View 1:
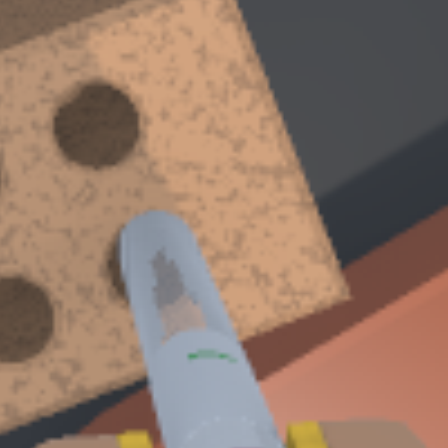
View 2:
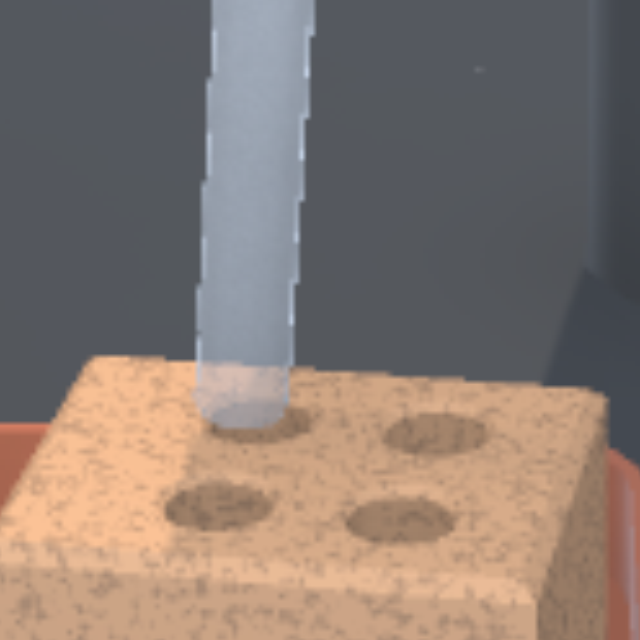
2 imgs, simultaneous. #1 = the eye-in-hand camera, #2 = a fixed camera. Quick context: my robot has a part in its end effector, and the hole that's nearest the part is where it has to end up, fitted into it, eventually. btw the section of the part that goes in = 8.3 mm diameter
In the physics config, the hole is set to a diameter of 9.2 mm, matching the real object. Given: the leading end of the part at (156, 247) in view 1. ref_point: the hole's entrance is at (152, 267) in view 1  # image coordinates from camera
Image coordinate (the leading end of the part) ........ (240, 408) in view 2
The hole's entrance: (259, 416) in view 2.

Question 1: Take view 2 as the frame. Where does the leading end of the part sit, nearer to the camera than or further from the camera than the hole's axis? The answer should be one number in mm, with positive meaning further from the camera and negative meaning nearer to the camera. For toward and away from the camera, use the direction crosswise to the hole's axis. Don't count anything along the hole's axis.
-2.1
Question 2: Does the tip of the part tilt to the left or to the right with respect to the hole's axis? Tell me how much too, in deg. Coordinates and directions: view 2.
Left, 5°
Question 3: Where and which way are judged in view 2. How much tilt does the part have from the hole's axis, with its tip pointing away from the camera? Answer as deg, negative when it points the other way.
3
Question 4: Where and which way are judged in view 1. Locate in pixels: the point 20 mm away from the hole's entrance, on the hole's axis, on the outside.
(190, 319)
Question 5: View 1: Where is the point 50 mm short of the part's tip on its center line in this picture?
(208, 402)
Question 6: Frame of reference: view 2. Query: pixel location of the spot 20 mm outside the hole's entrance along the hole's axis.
(250, 211)
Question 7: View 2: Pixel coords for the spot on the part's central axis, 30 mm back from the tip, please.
(258, 101)
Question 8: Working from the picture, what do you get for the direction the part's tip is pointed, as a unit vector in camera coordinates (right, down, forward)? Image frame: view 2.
[-0.07, 0.86, 0.51]
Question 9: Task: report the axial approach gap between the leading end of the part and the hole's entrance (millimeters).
1.9 mm
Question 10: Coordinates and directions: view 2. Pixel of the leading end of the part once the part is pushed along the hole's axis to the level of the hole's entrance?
(241, 427)
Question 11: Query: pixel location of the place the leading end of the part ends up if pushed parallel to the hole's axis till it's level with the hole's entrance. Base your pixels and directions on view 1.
(153, 243)
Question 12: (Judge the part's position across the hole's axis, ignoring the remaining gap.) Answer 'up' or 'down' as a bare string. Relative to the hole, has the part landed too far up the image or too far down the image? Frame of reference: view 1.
up
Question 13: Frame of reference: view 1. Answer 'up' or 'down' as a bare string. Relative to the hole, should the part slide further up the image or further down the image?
down
